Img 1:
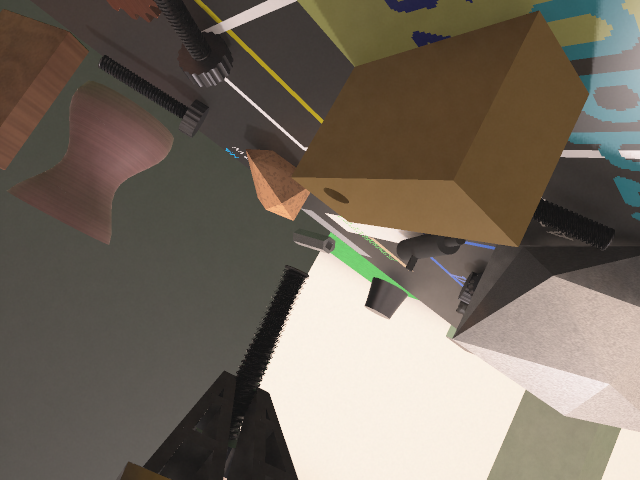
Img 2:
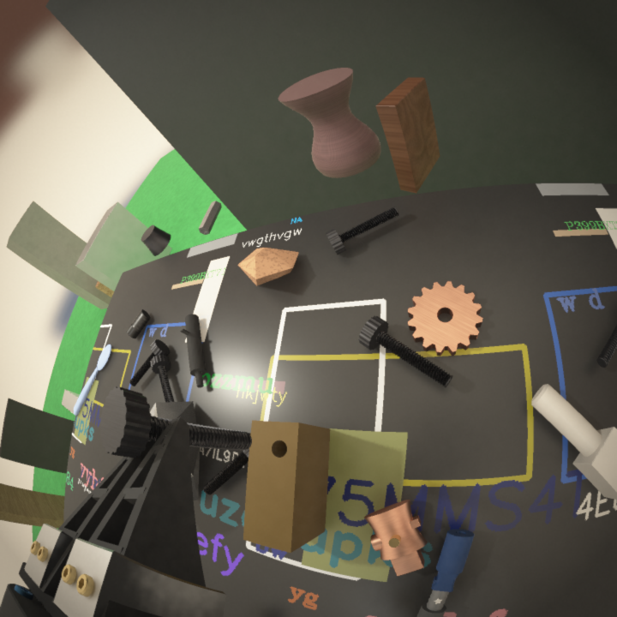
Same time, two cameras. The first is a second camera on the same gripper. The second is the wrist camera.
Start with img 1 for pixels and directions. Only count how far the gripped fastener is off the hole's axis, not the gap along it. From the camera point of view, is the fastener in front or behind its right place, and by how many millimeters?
Behind, 3.0 mm
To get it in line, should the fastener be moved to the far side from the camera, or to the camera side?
To the camera side, 3.0 mm.
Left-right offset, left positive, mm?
-0.7 mm
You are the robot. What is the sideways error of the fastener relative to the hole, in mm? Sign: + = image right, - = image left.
+0.7 mm
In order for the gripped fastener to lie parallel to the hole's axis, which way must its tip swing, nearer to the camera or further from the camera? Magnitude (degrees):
Further, 1.1°
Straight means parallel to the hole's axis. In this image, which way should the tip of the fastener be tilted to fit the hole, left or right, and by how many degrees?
Right, 4.6 degrees
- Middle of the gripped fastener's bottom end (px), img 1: [297, 270]
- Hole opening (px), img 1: [336, 195]
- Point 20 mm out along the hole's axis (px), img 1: [303, 255]
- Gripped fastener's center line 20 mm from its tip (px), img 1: [268, 334]
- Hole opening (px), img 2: [279, 448]
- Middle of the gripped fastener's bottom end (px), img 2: [245, 441]
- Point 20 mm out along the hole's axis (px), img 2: [254, 447]
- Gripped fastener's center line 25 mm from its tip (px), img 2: [197, 435]
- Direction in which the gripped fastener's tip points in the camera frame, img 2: [0.48, 0.41, 0.77]
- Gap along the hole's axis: 24.2 mm
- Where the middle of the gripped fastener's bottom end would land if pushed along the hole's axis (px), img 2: [275, 444]
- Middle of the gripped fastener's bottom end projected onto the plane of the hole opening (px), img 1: [336, 199]
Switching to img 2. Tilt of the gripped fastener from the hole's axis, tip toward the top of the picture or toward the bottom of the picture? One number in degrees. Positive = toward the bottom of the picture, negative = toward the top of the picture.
-1.3
